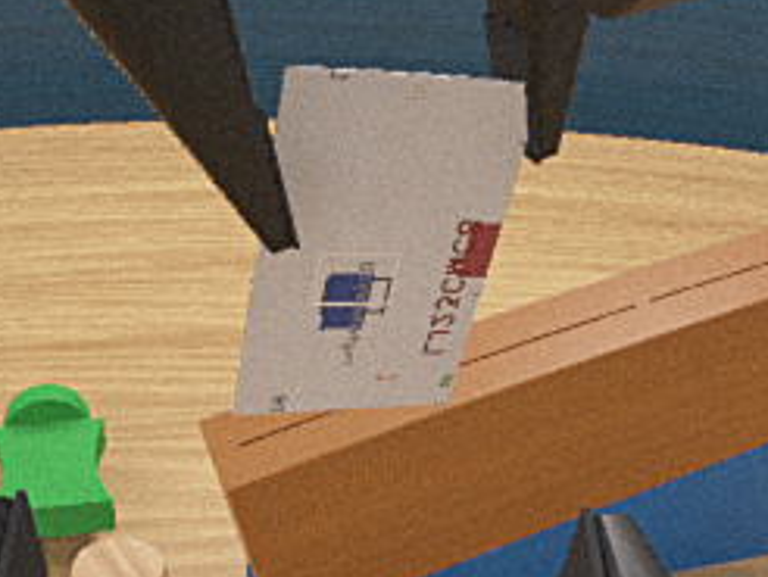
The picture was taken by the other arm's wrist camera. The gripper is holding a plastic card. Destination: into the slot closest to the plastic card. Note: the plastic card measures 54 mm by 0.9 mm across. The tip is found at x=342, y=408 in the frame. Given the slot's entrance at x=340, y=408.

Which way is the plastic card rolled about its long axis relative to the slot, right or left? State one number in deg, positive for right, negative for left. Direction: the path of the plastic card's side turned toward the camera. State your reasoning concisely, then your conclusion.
Across its tip, its midline runs from x=237, y=414 to x=440, y=403
Matched to the slot, that would run from x=239, y=417 to x=439, y=400
So it's rolled about 2° left
So: -2
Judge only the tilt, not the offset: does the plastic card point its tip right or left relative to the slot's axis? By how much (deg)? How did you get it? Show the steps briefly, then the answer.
Tip at x=342, y=408
50 mm back along its center line: x=384, y=228
If it were straight, that would be at x=298, y=227
The difference has a component of 83.5 px right
At about 4.78 px/mm, that's 83.5 / 4.78 = 17.5 mm
Its back end leans asin(17.5 / 50) = 20° that way, so its tip points left
So: Left, 20°
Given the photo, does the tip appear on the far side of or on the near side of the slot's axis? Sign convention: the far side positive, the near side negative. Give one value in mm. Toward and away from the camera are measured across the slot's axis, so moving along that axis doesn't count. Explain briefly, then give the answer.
Tip at x=342, y=408, slot at x=340, y=408
Gap along the axis ≈ 9.9 mm
Pushed straight in, it lands at x=350, y=439
Its miss has a component of 32.8 px to the near side
Scale that way ≈ 2.52 px/mm
Offset = 32.8 / 2.52 = 13.0 mm
So: -13.0
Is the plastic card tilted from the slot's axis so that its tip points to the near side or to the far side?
Far side
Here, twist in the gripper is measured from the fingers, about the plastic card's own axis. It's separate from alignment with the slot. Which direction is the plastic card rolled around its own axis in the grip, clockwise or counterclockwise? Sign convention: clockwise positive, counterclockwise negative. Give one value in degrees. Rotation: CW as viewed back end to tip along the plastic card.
7
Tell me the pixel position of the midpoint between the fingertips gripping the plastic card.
x=406, y=191
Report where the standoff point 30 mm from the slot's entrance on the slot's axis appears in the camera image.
x=316, y=311
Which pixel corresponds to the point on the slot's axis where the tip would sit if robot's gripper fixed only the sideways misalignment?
x=332, y=377
